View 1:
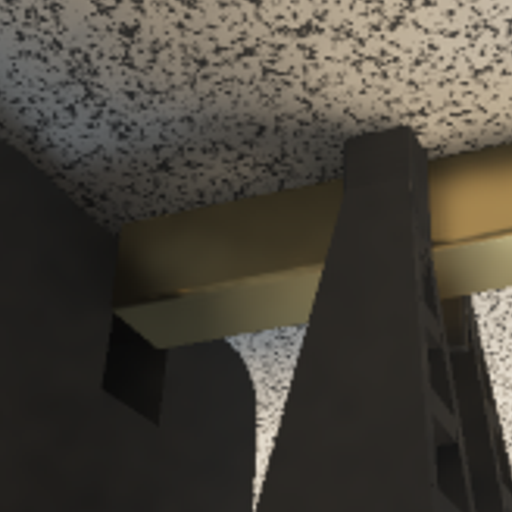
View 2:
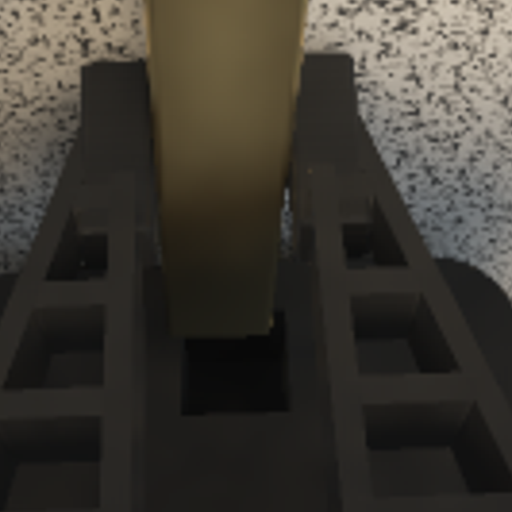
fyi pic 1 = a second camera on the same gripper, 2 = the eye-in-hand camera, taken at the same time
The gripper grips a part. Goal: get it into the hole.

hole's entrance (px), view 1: [137, 359]
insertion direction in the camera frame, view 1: [-0.95, 0.19, 0.24]
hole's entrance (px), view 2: [234, 361]
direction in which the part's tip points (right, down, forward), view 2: [0.00, 0.54, 0.84]
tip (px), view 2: [216, 289]
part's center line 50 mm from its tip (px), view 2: [220, 95]
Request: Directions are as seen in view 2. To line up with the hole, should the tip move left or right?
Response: right
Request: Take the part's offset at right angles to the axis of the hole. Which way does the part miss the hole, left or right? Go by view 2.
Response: left
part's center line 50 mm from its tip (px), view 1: [460, 225]
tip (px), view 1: [142, 286]
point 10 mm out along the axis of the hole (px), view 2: [233, 335]
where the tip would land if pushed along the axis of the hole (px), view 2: [216, 290]
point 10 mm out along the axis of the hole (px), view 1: [198, 349]
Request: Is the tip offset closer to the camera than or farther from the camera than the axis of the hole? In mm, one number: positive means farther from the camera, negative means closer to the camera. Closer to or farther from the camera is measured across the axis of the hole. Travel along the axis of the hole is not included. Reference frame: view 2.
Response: 11.1
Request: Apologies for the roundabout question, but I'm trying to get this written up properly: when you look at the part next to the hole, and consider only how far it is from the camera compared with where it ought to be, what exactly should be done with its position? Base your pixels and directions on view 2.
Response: Move it closer to the camera
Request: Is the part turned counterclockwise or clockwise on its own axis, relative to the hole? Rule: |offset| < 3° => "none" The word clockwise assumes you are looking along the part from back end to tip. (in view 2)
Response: none
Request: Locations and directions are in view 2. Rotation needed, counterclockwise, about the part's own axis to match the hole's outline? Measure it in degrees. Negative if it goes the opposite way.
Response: -1
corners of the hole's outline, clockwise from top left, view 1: [116, 290], [169, 335], [158, 426], [101, 388]
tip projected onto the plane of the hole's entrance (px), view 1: [139, 287]
